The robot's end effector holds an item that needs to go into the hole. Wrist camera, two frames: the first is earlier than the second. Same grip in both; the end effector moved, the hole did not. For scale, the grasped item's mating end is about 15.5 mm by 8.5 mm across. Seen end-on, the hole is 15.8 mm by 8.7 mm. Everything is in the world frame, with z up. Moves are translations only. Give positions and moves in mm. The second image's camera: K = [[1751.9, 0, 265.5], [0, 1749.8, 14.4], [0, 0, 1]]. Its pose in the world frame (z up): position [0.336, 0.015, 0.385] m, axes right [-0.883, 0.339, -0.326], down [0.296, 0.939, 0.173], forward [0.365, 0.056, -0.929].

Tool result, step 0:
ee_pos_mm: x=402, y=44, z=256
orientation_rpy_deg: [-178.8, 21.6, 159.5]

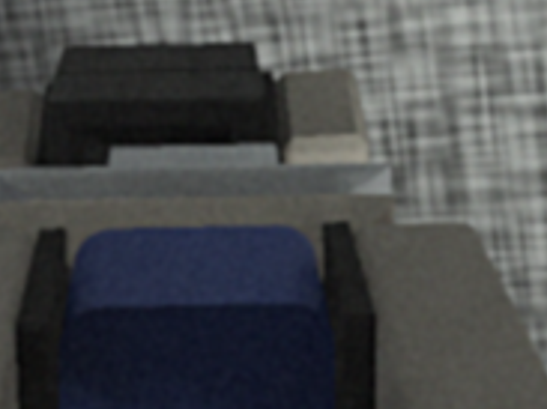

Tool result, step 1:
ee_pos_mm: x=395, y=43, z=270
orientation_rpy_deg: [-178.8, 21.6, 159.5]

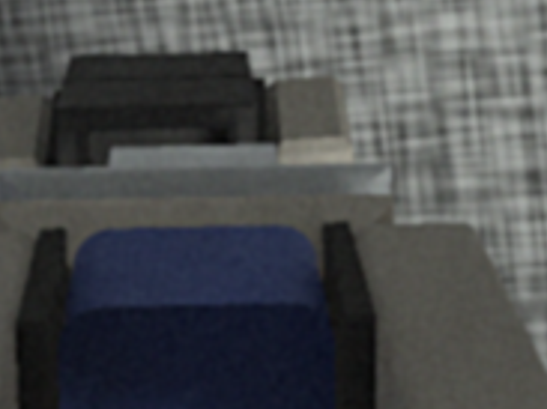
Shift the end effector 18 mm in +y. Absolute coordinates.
x=395, y=61, z=270

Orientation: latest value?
[-178.8, 21.6, 159.5]
